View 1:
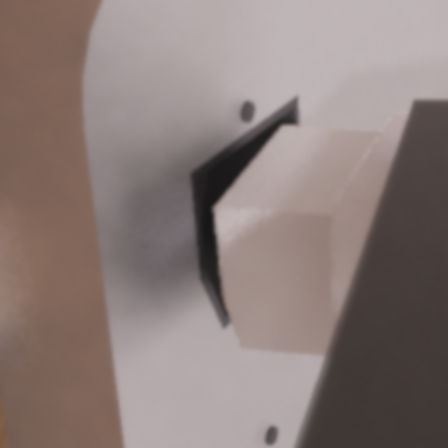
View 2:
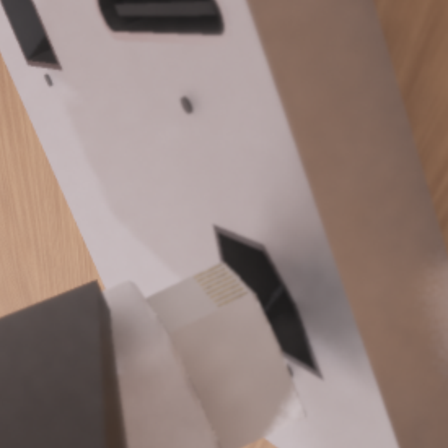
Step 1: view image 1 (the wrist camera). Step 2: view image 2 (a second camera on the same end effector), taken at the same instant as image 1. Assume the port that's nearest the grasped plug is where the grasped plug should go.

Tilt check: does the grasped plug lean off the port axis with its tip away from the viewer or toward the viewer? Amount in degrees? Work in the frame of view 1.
8° toward
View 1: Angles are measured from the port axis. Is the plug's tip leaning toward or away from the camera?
It's leaning toward the camera.
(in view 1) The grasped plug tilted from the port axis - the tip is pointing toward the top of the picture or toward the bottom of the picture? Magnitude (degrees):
6° down
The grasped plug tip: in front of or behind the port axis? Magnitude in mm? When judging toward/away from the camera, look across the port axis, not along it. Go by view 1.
5.8 mm in front
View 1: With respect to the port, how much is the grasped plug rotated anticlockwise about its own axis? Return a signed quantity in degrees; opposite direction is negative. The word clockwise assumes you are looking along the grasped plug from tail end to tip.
0
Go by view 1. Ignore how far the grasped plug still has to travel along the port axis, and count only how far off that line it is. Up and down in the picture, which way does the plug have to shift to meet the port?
Up
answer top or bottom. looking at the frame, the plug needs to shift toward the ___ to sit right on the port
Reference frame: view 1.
top
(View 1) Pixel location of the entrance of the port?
[253, 215]
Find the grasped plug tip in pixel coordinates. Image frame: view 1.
[255, 240]
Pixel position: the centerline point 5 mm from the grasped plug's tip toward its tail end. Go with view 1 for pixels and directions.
[311, 244]
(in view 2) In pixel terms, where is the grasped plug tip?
[261, 332]
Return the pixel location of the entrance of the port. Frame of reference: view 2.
[261, 297]
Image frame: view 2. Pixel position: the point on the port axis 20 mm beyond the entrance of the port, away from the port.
[113, 378]
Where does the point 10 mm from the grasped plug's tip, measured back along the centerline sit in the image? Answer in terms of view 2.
[180, 370]
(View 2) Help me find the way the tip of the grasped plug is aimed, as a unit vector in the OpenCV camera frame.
[0.90, -0.43, -0.01]
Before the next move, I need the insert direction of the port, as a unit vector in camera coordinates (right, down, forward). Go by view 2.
[0.86, -0.48, 0.16]
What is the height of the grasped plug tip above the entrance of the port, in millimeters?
3.7
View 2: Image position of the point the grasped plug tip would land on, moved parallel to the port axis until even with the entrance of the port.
[288, 317]
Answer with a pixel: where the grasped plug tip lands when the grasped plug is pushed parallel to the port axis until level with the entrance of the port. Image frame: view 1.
[218, 233]
